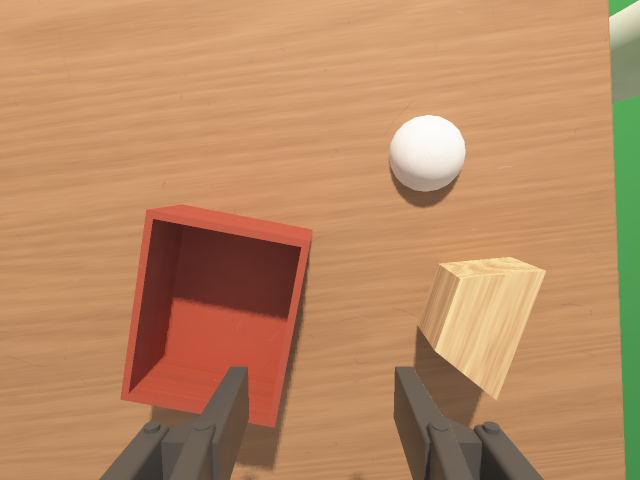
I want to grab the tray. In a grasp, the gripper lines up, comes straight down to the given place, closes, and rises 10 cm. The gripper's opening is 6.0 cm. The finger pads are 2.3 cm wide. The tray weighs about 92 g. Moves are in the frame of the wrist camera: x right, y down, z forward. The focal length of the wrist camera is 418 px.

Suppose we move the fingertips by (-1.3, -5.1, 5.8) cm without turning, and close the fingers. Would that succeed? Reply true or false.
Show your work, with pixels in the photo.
Open fingertips: (243, 261) and (352, 261)
Their height above the table: 4.1 cm
Way in: clear.
The fingers overlap it by 1.3 cm from their tips.
Width at the pads: 0.7 cm
Once gripped, the pads press on it head-on.
Weight: about 92 g
Center of mass: (226, 304), 5.7 cm horizontally from the middle of where it's gripped
The pads can hold that.
Answer: true

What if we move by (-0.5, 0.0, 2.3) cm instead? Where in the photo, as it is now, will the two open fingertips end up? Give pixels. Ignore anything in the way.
(246, 374) and (375, 374)

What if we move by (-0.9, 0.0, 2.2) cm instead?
(237, 375) and (366, 375)

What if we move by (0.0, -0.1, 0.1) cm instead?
(249, 390) and (393, 390)

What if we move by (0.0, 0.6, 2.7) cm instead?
(258, 385) and (384, 385)

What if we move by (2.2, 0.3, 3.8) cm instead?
(305, 372) and (425, 372)

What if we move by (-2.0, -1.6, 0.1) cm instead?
(200, 352) and (344, 353)

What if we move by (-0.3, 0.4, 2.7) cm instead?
(252, 379) and (378, 380)

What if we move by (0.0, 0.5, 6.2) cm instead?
(267, 362) and (374, 362)
